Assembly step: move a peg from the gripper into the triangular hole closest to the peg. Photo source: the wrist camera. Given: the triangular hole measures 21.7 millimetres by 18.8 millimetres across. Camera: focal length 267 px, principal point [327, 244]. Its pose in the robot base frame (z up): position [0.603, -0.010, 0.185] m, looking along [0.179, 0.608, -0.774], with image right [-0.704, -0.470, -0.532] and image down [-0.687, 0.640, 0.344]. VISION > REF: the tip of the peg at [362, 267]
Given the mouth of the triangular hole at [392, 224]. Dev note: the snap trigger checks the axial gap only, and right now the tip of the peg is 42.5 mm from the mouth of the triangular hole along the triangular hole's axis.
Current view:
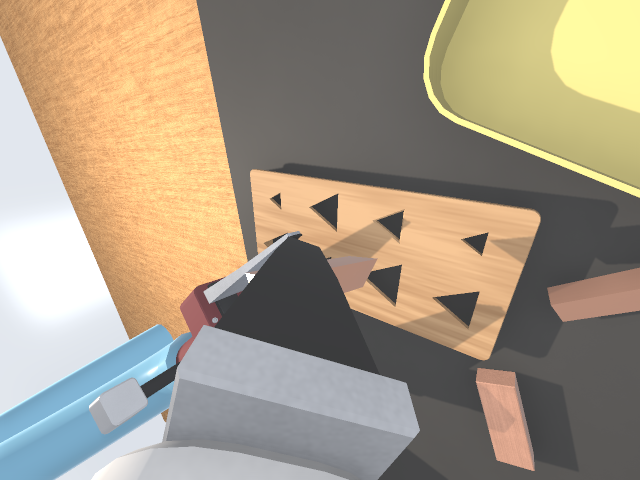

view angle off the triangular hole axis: 26°
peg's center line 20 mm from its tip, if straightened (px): [345, 283]
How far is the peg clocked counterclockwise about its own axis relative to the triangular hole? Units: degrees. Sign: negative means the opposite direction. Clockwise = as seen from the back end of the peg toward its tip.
-16
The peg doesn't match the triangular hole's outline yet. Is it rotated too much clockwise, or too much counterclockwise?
It's rotated too much clockwise.
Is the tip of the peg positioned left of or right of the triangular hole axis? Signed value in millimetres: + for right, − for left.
-1
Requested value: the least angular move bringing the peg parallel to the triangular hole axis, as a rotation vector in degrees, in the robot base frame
[-5, -17, 0]
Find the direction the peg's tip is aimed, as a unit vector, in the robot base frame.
[-0.29, 0.09, -0.95]
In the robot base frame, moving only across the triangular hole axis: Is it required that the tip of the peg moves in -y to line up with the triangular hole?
yes
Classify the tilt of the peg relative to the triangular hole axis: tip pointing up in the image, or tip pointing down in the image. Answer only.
down
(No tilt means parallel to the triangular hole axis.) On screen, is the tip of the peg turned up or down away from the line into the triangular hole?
down
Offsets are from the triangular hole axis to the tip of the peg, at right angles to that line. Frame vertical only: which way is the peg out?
Toward the bottom
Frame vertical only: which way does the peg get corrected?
Toward the top
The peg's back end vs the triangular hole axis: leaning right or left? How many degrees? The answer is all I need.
left, 11°
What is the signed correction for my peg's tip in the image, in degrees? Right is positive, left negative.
-11°
